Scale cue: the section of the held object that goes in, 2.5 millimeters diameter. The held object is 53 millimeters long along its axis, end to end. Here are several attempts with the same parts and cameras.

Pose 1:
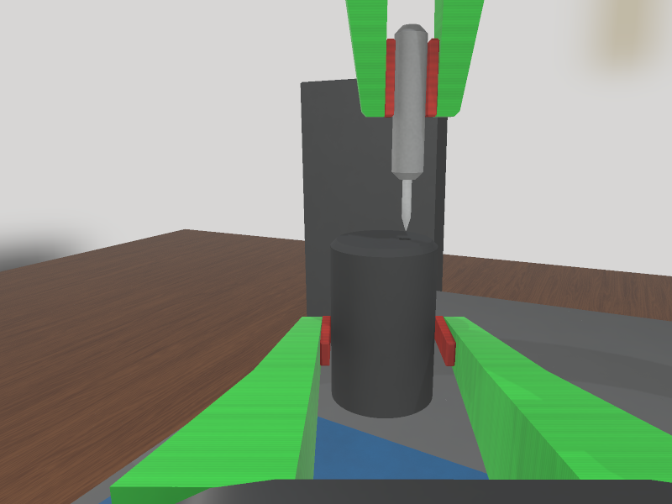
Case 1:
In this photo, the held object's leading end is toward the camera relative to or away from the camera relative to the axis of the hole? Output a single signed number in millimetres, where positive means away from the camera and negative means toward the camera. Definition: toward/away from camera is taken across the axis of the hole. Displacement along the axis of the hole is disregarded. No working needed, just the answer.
-0.1
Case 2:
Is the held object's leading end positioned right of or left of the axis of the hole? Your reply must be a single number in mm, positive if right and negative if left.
0.1
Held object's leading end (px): [405, 230]

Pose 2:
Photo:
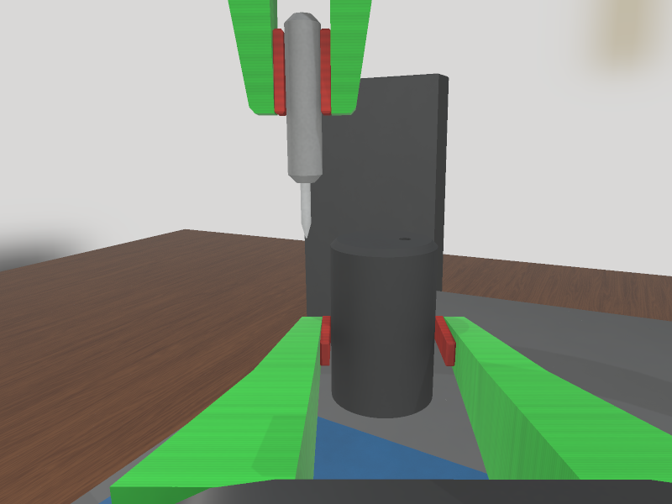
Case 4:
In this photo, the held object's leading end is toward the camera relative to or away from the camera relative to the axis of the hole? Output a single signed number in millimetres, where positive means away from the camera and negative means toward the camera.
-12.8
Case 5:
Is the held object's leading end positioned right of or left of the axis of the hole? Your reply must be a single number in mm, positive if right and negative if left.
-26.5
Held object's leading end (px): [306, 237]

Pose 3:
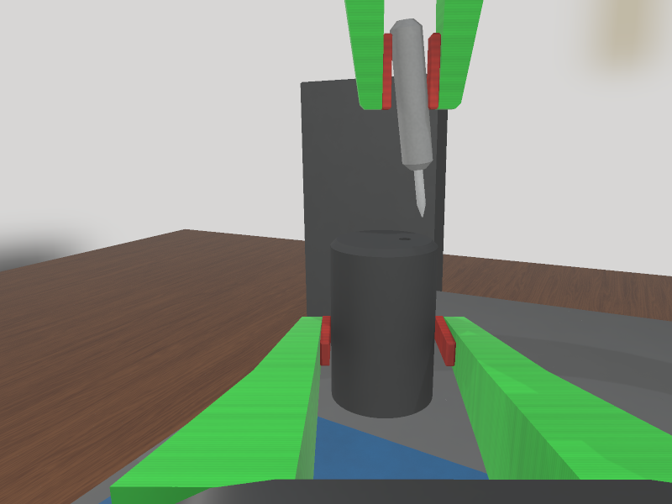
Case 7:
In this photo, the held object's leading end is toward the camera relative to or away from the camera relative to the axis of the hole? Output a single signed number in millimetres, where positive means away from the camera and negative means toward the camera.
8.1
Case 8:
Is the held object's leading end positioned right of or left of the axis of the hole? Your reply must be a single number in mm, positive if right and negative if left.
4.7
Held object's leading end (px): [422, 216]

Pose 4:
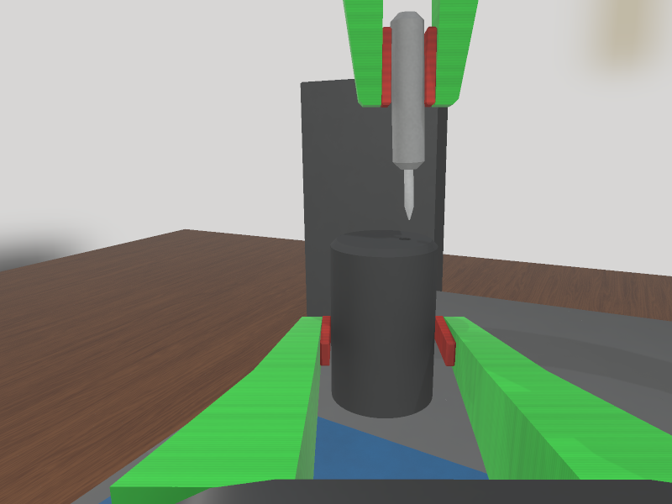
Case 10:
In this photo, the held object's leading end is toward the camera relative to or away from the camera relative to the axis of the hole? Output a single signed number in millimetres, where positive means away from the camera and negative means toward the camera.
0.4
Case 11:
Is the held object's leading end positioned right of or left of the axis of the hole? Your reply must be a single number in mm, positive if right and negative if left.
1.0
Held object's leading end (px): [409, 220]

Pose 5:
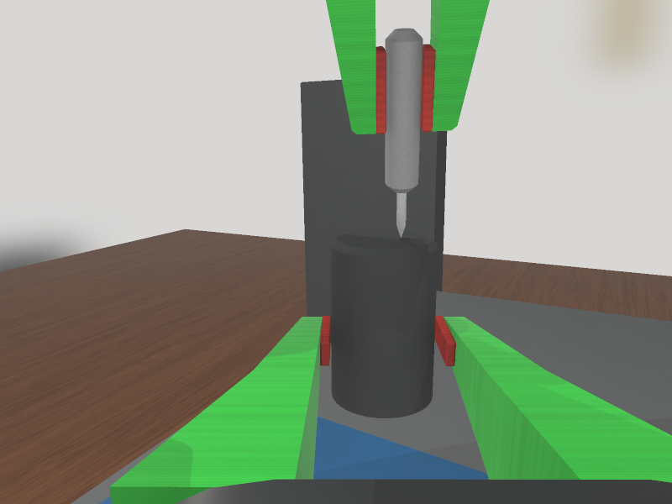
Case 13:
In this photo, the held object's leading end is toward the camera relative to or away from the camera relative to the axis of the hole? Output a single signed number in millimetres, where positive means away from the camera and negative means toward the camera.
-1.7
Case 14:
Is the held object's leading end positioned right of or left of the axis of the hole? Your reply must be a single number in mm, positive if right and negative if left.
-1.2
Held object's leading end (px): [401, 236]

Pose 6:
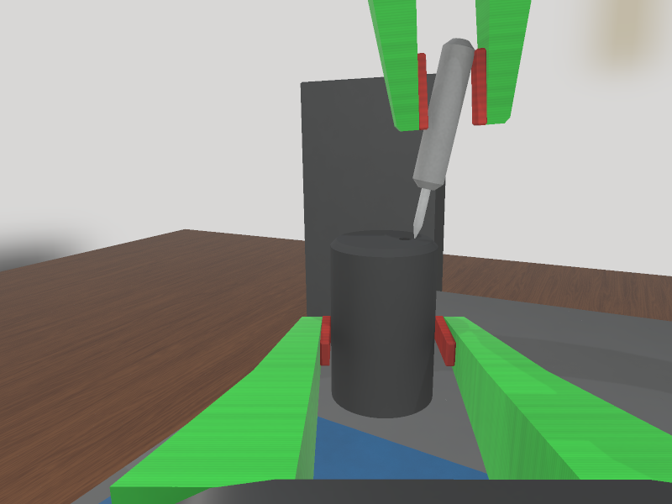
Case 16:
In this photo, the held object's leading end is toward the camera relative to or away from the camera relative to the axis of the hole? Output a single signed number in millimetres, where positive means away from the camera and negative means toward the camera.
0.4
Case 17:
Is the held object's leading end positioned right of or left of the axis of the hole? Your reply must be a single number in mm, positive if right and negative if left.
2.7
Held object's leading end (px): [414, 238]

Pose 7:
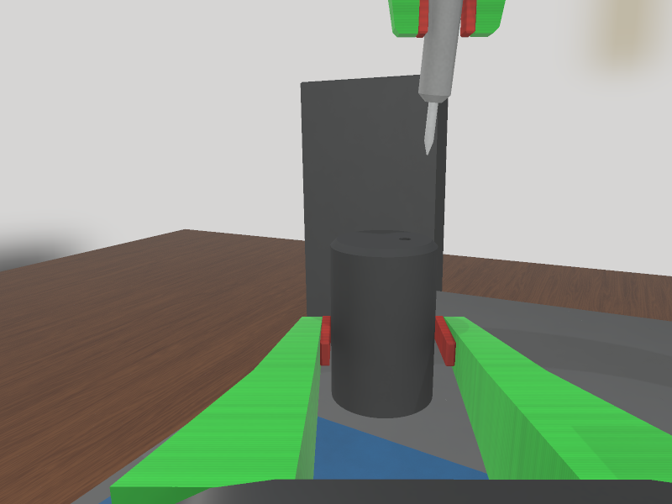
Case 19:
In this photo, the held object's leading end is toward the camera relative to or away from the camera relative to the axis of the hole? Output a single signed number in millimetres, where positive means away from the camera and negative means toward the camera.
4.5
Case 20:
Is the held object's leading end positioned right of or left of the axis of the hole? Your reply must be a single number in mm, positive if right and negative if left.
5.4
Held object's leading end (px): [427, 154]

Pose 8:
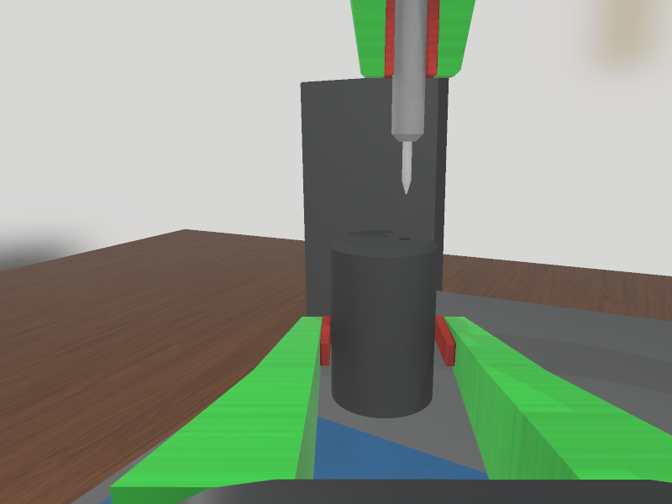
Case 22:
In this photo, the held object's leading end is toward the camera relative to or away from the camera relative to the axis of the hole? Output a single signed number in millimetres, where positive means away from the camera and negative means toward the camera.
0.0
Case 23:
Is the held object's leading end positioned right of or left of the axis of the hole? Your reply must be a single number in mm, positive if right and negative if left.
0.0
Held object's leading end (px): [406, 194]
